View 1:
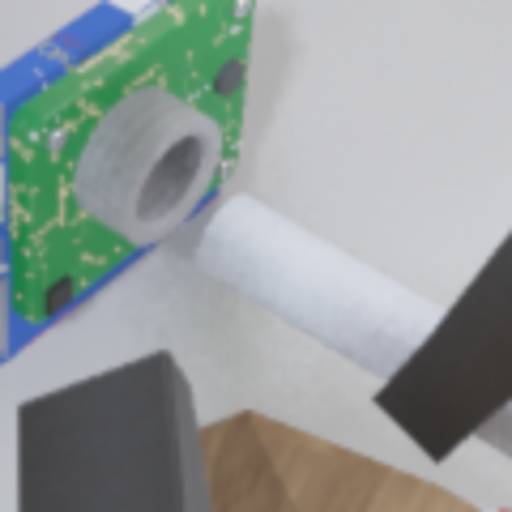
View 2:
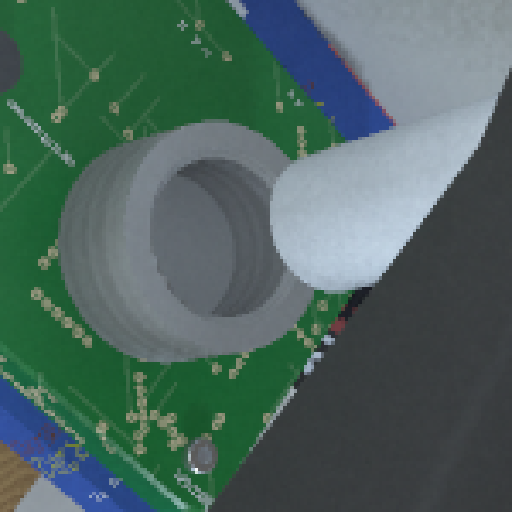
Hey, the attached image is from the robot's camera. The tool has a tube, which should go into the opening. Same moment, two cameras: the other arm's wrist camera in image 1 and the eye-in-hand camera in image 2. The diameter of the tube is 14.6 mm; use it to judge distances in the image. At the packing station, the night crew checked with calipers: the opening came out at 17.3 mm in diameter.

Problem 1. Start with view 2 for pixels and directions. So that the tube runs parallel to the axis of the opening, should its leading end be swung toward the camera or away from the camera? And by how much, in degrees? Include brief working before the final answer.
If it were straight, the tube would be seen about 42° from end-on
It's seen about 40° from end-on
Its tail end leans 42 - 40 = 2° toward the camera, so its leading end points away from the camera
Final answer: 2° toward
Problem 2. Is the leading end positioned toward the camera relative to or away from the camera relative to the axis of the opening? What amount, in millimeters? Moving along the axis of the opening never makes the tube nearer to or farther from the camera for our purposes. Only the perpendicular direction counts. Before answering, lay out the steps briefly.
View 2: leading end at (328, 222), opening at (229, 235)
View 1: leading end at (224, 232), opening at (173, 182)
Let g be the gap along the axis, d the offset away from view 2's camera, and s the offset downward in view 2
s ≈ 0.9 mm
In view 2 it looks 9.8 mm out along the axis: 0.62 g + 0.79 d = 9.8
In view 1 it looks 11.6 mm out along the axis: 0.9 g + 0.12 d - 0.42 s = 11.6
Solving: g = 13.0 mm, d = 2.2 mm
Final answer: 2.2 mm away
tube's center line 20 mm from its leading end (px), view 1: (323, 291)
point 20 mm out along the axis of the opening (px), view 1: (265, 242)
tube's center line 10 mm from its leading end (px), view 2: (392, 204)
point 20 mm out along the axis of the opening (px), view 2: (357, 207)
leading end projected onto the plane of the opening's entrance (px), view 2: (248, 240)
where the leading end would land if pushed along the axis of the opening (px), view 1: (165, 193)
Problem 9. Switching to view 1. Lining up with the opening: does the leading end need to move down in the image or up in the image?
up
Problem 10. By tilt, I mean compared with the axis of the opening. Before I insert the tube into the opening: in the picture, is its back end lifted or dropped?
Lifted
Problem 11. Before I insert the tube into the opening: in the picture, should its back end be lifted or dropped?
Dropped
